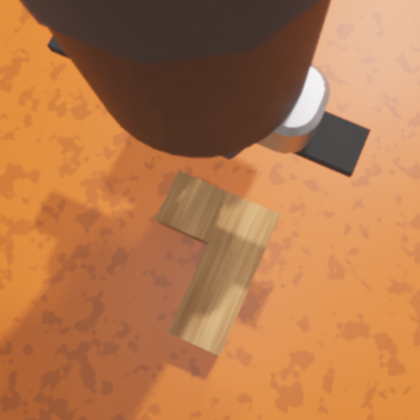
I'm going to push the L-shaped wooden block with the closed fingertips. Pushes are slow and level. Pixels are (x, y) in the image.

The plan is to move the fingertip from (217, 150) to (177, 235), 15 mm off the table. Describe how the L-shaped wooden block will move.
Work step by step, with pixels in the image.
In the image, it goes mostly down.
The center of mass is at (217, 255).
The push's line passes left of the center of mass.
Pushing down, left of the center of mass, turns it counterclockwise.
Answer: It slides, and turns counterclockwise by about 20° (seen from above).
